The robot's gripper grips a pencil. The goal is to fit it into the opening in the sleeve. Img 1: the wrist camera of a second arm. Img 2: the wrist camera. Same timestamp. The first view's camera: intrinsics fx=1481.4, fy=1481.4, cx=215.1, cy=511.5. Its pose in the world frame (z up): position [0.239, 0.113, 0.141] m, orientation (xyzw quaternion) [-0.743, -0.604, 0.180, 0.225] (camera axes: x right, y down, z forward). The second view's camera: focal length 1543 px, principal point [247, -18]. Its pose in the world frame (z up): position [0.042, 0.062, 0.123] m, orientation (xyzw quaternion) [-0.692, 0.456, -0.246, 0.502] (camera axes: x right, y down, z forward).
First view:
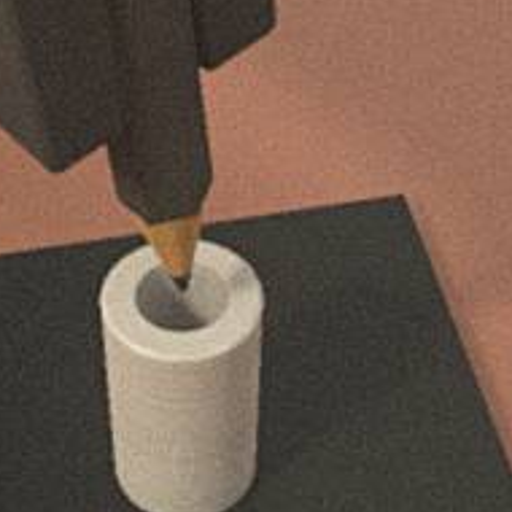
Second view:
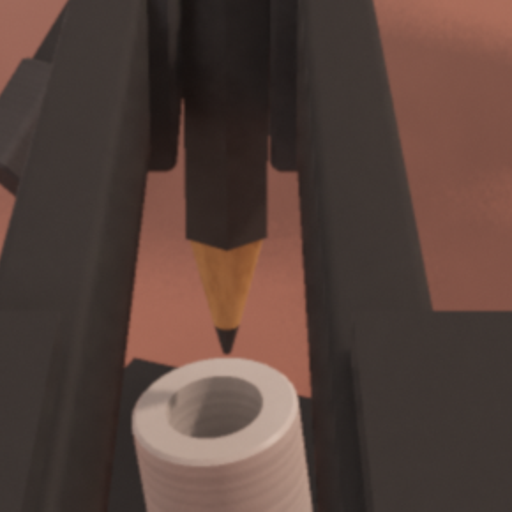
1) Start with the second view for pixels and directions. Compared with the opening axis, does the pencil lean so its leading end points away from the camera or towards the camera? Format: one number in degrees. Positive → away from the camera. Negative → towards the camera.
1

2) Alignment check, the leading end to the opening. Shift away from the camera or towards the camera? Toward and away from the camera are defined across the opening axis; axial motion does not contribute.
towards

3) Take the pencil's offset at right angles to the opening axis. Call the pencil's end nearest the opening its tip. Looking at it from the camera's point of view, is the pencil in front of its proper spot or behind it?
behind

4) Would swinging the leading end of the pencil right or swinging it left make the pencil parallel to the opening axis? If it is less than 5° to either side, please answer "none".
right

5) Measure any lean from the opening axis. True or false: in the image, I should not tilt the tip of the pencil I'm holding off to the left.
True

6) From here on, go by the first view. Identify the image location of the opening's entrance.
[181, 295]

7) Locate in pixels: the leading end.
[183, 288]

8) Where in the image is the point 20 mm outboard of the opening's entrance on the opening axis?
[178, 140]

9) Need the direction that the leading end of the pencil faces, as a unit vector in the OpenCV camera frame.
[0.09, 0.49, 0.87]

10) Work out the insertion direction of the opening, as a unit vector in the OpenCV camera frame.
[0.00, 0.55, 0.83]

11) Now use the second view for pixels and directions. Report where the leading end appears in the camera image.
[226, 352]

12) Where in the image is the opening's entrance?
[214, 406]

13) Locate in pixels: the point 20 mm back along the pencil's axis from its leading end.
[225, 167]

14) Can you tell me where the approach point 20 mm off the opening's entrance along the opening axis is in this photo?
[186, 225]

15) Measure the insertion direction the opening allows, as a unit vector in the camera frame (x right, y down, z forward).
[0.12, 0.92, 0.37]

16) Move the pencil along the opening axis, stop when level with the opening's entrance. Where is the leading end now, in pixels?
[232, 388]

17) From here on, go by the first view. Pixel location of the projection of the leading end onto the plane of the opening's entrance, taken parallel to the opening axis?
[183, 318]

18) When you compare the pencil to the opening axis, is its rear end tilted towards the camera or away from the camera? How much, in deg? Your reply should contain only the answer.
4° towards

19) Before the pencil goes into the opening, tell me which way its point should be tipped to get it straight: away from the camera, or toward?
Toward
